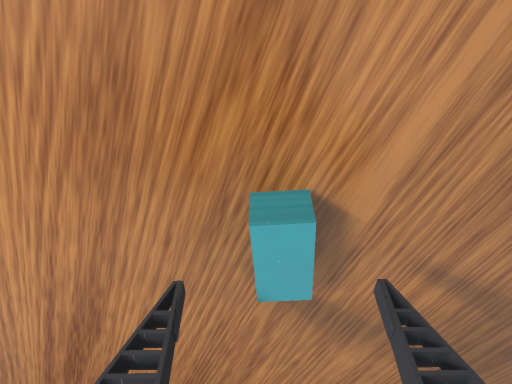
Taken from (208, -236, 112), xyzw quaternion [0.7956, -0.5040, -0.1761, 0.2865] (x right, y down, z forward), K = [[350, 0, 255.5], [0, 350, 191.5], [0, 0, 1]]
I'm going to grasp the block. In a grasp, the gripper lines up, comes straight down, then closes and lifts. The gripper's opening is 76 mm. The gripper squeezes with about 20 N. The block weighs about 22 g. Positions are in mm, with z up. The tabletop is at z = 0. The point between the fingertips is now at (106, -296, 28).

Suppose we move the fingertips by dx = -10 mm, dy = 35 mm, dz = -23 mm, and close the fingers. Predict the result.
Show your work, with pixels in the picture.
Open fingertips: (108, 235) and (282, 233)
Their height above the table: 5 mm
Way in: a finger hits the block at (284, 265).
Answer: A finger hits the block on the way in.
